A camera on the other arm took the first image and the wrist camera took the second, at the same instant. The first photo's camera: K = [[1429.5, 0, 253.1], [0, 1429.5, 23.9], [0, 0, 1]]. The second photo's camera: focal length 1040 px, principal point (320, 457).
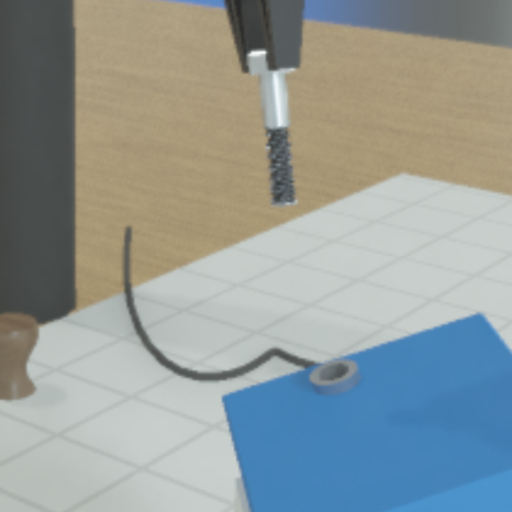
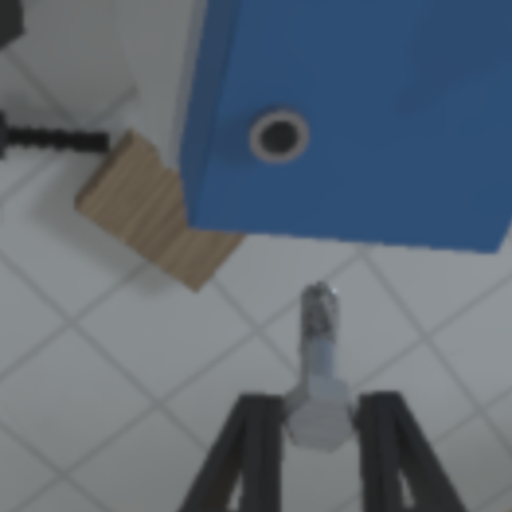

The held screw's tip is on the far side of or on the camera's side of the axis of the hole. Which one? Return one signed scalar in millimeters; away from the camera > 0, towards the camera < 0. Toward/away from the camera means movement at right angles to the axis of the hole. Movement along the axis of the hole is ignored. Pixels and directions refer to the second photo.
0

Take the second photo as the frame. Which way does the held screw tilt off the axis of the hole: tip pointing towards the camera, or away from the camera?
away

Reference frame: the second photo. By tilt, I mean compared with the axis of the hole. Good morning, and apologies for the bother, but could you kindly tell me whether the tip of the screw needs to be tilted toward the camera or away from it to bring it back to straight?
Toward
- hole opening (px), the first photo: (333, 372)
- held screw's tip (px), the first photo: (284, 204)
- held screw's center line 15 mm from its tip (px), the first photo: (277, 134)
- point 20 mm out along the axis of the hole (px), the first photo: (310, 290)
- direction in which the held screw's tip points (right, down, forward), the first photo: [0.10, 0.99, -0.03]
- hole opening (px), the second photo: (279, 138)
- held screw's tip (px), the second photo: (318, 297)
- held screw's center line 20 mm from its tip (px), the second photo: (319, 369)
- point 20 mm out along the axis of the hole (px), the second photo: (297, 210)
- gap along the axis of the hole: 41 mm
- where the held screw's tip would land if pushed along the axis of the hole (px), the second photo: (279, 139)
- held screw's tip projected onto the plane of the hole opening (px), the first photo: (332, 372)
